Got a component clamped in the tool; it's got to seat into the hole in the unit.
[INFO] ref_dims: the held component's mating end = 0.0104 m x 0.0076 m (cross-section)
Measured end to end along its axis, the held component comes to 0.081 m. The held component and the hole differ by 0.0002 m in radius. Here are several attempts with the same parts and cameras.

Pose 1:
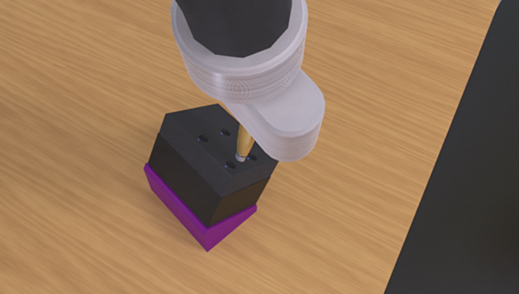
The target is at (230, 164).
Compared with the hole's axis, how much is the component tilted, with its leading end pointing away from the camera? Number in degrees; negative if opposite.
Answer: -4
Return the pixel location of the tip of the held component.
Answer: (240, 158)
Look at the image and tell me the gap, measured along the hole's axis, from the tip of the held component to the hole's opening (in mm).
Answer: 8.7

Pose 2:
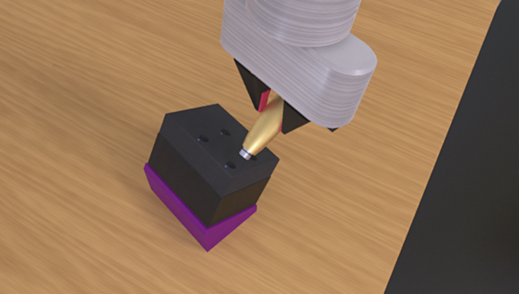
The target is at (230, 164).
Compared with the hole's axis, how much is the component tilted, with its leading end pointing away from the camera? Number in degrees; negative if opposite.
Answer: -27
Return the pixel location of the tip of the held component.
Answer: (243, 156)
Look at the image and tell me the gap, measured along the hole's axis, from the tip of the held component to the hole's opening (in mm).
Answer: 14.4

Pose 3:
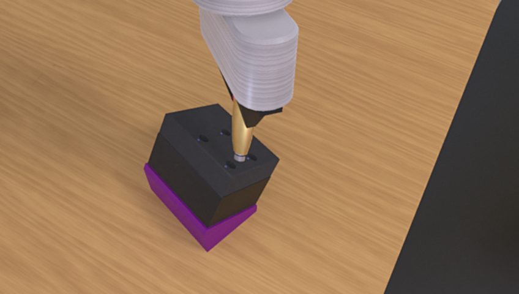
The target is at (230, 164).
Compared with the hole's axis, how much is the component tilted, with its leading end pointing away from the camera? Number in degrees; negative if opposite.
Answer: -11
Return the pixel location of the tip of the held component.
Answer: (239, 159)
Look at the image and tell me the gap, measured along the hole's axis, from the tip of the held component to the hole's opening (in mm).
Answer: 11.2

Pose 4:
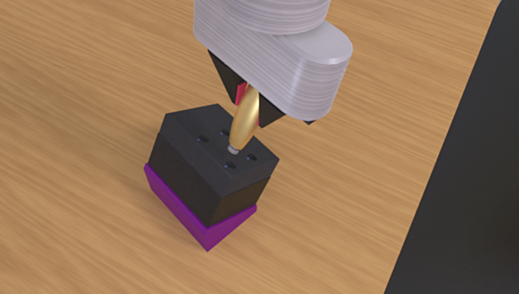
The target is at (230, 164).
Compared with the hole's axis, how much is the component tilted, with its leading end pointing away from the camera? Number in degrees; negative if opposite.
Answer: 0
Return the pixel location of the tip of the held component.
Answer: (232, 150)
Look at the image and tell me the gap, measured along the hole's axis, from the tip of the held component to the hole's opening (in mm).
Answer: 12.7

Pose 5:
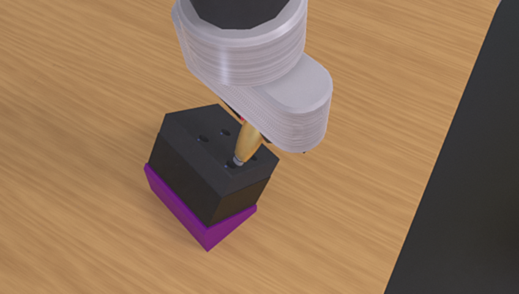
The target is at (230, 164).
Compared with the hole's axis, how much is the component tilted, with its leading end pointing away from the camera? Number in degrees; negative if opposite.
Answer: 2
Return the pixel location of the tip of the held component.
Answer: (237, 161)
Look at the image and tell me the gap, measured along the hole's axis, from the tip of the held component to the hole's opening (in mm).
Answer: 4.2

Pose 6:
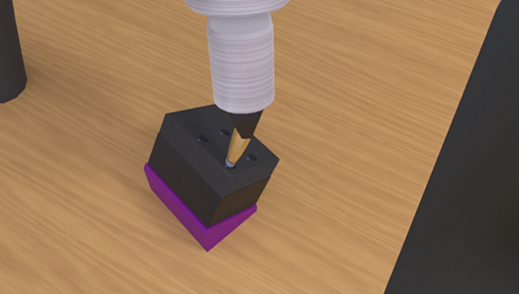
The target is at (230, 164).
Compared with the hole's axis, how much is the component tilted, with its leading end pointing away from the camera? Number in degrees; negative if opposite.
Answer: -1
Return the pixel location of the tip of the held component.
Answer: (229, 163)
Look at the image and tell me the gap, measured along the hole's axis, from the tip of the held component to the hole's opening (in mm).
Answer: 2.3

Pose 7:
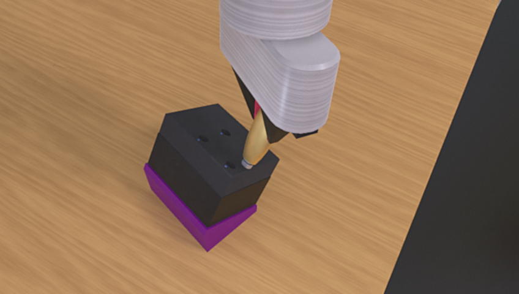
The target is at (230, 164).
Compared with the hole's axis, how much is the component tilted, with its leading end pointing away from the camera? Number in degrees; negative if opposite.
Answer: 0
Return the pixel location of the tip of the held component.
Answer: (246, 165)
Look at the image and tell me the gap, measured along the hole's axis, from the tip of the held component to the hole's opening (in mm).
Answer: 6.4

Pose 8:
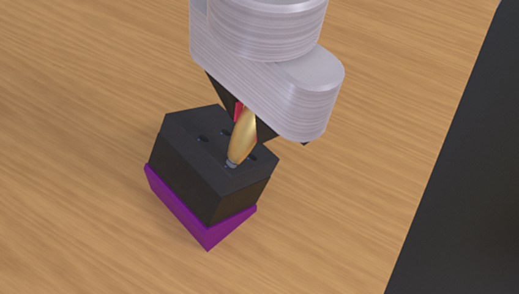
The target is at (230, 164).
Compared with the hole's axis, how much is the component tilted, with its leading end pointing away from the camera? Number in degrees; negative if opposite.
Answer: 0
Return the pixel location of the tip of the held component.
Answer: (230, 164)
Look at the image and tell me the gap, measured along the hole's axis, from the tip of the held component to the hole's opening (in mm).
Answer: 0.2
